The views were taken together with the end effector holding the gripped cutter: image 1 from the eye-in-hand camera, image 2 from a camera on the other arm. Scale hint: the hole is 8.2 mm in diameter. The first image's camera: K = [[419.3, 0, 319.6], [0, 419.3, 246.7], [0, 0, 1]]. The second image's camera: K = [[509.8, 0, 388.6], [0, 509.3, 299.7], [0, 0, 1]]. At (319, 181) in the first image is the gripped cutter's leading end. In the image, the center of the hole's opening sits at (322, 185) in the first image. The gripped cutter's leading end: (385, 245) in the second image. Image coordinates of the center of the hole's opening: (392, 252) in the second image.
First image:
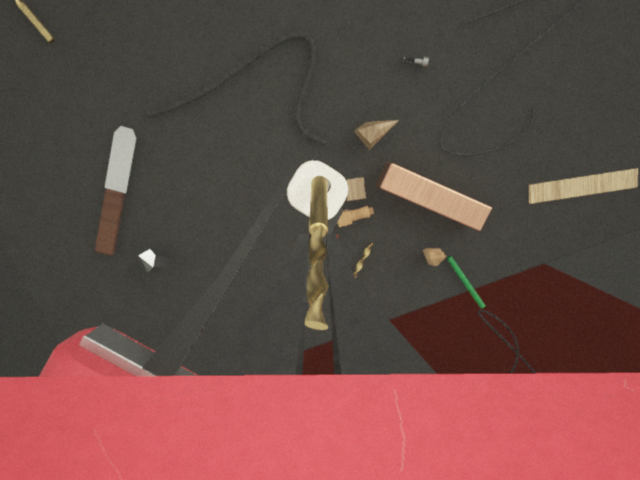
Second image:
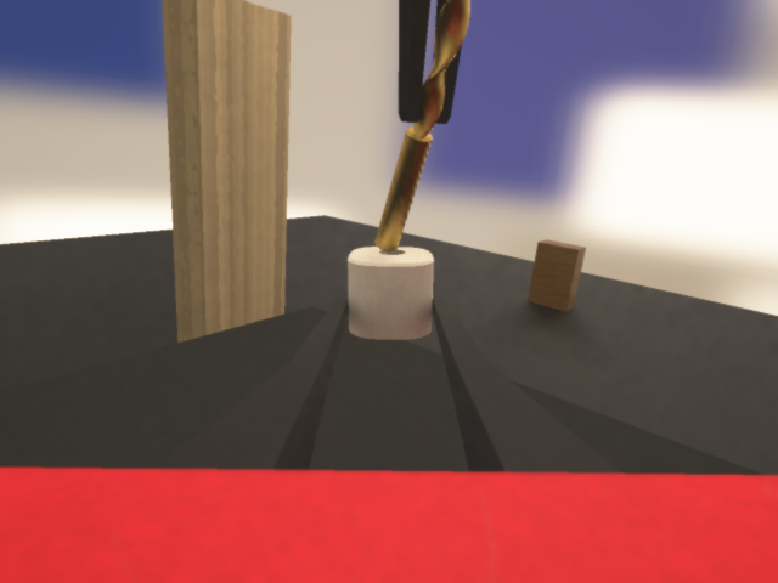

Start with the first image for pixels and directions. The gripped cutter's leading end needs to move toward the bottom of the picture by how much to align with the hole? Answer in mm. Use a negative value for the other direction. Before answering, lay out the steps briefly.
Leading end at (319, 181), hole at (322, 185)
Gap along the axis ≈ 1.7 mm
Pushed straight in, it lands at (319, 181)
Its miss has a component of 4.1 px toward the top of the picture
Scale that way ≈ 2.23 px/mm
Offset = 4.1 / 2.23 = 1.8 mm
Answer: +1.8
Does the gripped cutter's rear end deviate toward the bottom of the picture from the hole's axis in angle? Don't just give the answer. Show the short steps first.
Leading end at (319, 181)
50 mm back along its center line: (317, 252)
If it were straight, that would be at (319, 188)
The difference has a component of 66.8 px toward the bottom of the picture
At about 2.89 px/mm, that's 66.8 / 2.89 = 23.1 mm
Its rear end leans asin(23.1 / 50) = 28° that way, so its leading end points toward the top of the picture
Answer: Yes
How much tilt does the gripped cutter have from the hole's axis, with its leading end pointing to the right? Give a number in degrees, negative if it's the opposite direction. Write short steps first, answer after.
Leading end at (319, 181)
50 mm back along its center line: (317, 252)
If it were straight, that would be at (319, 188)
The difference has a component of 1.4 px to the left
At about 2.91 px/mm, that's 1.4 / 2.91 = 0.5 mm
Its rear end leans asin(0.5 / 50) = 1° that way, so its leading end points to the right
Answer: +1
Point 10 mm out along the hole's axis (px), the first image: (322, 187)
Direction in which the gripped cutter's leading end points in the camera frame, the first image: [0.01, -0.63, 0.78]
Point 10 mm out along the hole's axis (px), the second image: (392, 219)
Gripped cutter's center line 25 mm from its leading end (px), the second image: (407, 174)
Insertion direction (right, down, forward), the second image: [-0.01, 0.95, 0.30]
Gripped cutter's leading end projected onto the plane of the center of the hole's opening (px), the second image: (385, 251)
